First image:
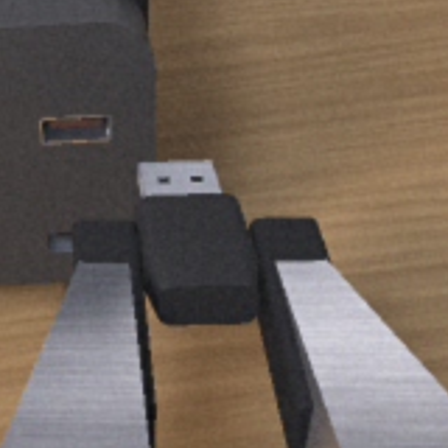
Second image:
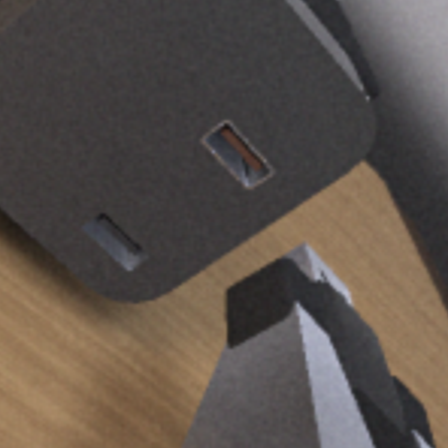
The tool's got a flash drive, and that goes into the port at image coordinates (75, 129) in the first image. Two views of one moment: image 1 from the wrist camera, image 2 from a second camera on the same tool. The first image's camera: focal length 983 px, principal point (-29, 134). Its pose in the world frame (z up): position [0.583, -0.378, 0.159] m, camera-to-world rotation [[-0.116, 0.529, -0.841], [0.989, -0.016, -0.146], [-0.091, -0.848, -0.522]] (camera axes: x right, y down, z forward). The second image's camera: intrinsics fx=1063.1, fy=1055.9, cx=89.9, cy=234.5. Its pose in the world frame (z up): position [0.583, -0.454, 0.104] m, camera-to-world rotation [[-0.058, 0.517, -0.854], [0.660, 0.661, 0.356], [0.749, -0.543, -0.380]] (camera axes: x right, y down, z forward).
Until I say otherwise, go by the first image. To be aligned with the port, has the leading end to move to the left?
Yes
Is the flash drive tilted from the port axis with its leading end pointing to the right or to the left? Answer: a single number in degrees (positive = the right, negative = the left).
0
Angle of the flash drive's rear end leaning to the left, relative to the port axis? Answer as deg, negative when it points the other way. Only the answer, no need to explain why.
0
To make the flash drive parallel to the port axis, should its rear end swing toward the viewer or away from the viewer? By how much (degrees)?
0 degrees
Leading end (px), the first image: (174, 171)
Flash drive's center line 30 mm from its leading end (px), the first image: (204, 289)
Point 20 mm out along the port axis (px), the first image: (82, 192)
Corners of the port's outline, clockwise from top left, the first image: (41, 120), (109, 116), (109, 138), (43, 142)
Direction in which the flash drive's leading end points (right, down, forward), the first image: [0.04, -0.52, 0.85]
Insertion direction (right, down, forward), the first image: [0.04, -0.53, 0.85]
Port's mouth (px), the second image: (238, 155)
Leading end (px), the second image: (314, 272)
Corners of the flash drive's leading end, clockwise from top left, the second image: (280, 256), (304, 240), (348, 288), (323, 302)
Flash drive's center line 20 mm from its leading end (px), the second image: (339, 357)
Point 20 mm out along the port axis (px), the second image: (252, 224)
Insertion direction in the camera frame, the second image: [0.01, -0.57, 0.82]
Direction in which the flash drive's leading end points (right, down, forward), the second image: [0.00, -0.56, 0.83]
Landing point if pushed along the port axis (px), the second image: (298, 214)
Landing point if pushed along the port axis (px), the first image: (162, 121)
